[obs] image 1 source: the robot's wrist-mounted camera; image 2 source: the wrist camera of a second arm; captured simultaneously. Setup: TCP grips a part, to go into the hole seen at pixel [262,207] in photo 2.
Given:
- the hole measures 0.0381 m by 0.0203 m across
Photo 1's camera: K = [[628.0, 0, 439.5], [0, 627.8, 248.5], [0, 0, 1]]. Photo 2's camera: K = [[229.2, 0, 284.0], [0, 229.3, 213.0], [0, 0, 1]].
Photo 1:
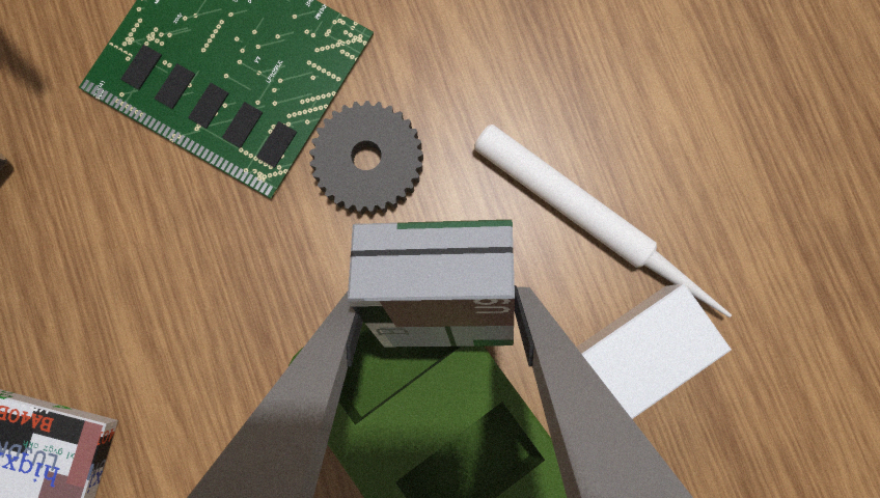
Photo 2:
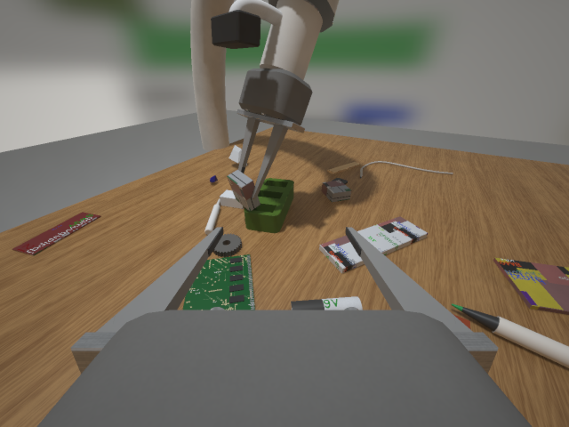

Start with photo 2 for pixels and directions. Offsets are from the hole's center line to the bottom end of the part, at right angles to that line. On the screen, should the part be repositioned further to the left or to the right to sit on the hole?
It should be repositioned further to the right.
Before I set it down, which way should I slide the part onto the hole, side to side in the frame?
Right
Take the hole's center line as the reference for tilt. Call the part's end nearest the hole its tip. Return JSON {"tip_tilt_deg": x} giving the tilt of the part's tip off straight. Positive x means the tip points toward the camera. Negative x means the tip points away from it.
{"tip_tilt_deg": -13}
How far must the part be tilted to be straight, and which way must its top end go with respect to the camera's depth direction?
13 degrees, top end away from the camera
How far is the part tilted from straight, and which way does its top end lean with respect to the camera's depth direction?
13 degrees, top end toward the camera
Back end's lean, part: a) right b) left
b
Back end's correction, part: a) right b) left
a
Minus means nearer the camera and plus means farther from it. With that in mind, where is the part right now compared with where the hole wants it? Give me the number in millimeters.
+8 mm
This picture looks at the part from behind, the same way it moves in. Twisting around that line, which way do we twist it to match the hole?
Counterclockwise.
